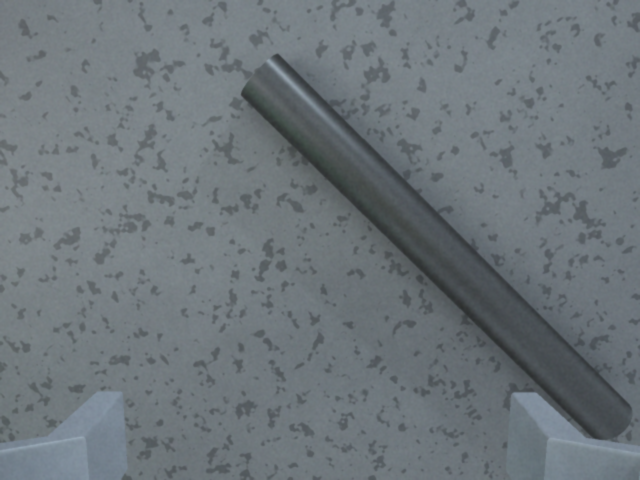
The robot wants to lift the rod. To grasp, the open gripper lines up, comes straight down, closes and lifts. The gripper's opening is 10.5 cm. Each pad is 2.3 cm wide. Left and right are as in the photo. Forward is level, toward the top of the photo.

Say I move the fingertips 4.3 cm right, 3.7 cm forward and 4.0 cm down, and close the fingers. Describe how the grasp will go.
It slips out of the fingers as they lift.
